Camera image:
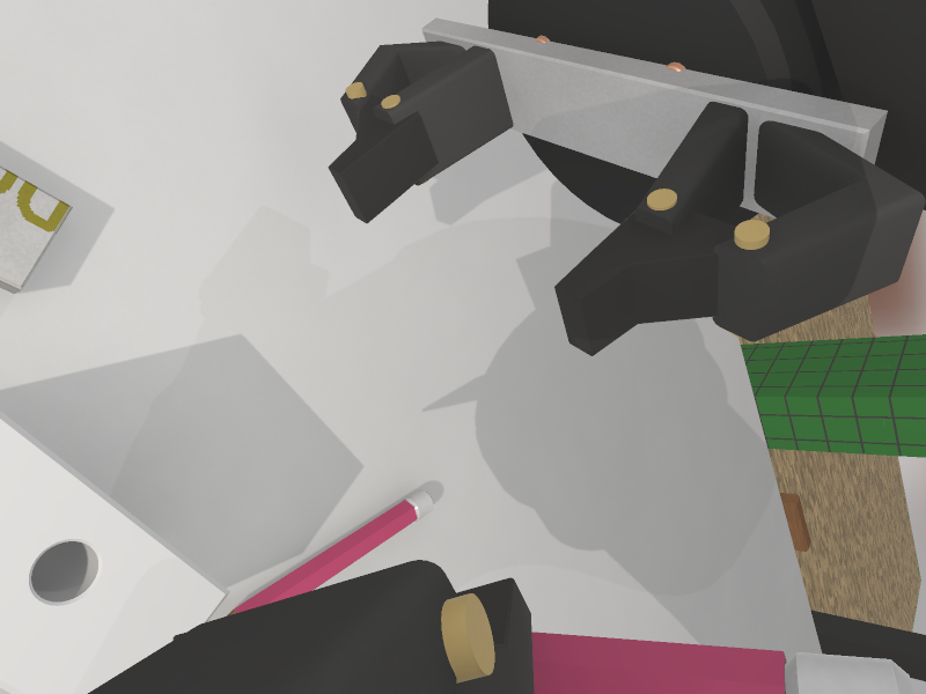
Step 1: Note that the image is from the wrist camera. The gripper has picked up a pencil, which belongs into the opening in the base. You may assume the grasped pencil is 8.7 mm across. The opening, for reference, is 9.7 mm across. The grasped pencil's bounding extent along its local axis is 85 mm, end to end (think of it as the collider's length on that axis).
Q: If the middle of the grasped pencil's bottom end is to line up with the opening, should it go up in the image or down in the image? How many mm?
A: up, 4.6 mm
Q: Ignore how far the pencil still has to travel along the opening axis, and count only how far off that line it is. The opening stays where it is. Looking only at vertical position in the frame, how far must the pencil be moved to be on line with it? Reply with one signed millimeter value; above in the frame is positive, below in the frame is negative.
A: +4.6 mm
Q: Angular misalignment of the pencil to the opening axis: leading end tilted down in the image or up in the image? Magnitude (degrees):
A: down, 6°
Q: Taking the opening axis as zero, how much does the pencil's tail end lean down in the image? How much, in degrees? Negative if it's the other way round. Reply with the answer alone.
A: -6
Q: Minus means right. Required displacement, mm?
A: 6.4 mm
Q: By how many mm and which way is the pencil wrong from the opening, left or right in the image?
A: 6.4 mm right
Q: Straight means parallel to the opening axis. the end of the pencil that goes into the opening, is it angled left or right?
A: left
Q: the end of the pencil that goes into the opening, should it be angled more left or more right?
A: right
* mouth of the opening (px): (66, 571)
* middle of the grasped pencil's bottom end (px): (175, 638)
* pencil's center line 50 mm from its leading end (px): (496, 675)
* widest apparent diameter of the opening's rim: 72 px
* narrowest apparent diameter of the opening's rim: 55 px
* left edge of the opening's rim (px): (32, 578)
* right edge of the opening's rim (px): (99, 566)
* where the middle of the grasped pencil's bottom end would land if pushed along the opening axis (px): (108, 592)
